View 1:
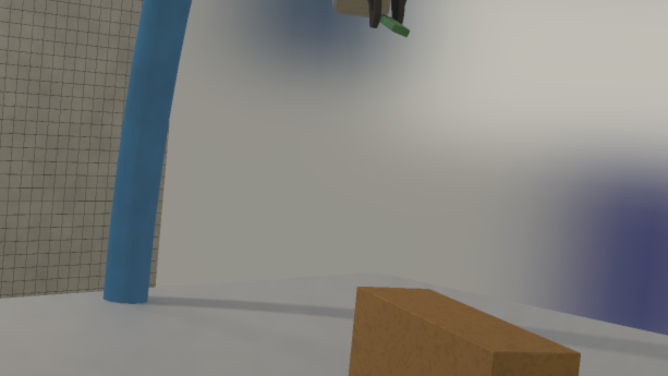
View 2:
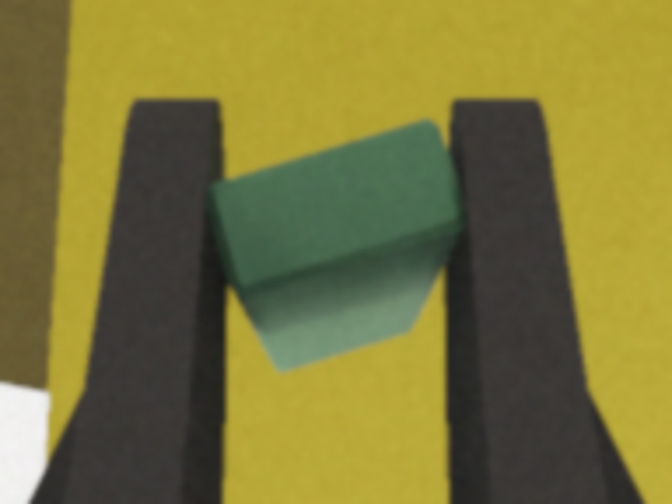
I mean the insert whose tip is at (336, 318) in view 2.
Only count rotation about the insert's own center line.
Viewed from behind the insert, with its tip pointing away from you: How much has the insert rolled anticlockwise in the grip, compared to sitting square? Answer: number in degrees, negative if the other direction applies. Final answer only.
17
